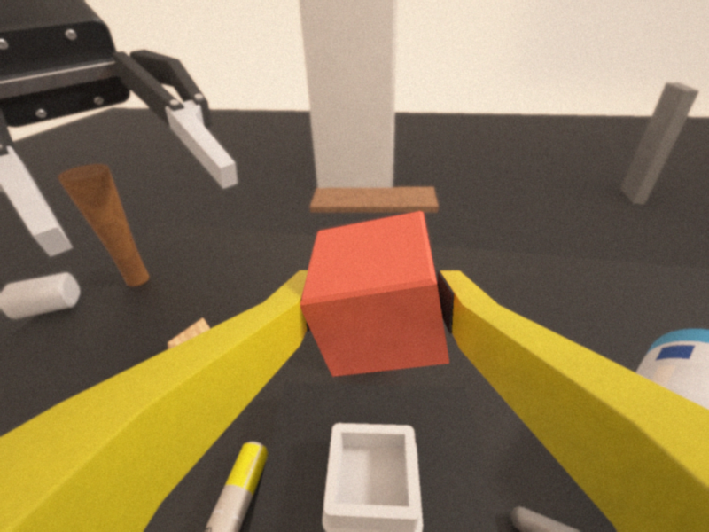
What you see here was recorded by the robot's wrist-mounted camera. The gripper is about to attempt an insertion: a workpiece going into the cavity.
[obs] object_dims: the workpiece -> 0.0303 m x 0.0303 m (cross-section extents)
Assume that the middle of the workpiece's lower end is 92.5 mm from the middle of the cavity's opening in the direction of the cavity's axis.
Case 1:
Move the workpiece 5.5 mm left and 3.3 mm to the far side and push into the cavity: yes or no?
No. Swing the workpiece's top 12 degrees right, pivoting on its bottom. Then make that move, and guide it straight in.

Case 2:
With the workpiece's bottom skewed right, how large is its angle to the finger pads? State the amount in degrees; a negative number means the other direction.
12
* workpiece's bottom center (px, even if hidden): (388, 328)
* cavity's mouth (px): (372, 466)
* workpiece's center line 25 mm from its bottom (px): (369, 260)
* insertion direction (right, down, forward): [0.04, 0.80, 0.60]
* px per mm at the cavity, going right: 2.2
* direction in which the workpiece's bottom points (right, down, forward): [0.25, 0.78, 0.58]
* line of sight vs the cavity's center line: 24 degrees
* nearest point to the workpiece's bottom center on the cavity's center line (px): (370, 319)
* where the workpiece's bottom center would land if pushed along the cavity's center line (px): (384, 474)
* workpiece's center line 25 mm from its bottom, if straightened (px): (390, 258)
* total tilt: 12 degrees
